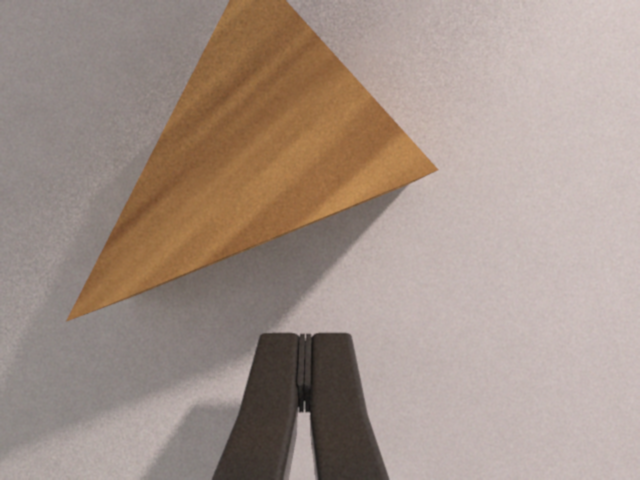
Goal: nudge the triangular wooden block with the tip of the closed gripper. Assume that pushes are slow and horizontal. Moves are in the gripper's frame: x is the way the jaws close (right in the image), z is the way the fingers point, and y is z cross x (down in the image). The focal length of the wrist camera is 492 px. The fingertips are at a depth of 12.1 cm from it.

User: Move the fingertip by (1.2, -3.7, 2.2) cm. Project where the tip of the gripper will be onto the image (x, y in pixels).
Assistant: (352, 174)

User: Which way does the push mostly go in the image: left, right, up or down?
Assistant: up

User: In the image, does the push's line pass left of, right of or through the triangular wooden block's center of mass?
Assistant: Right of it

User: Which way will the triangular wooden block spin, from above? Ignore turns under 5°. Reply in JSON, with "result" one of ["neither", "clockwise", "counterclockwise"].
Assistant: {"result": "counterclockwise"}

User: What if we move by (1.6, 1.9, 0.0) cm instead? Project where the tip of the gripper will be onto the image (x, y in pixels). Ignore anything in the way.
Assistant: (368, 399)
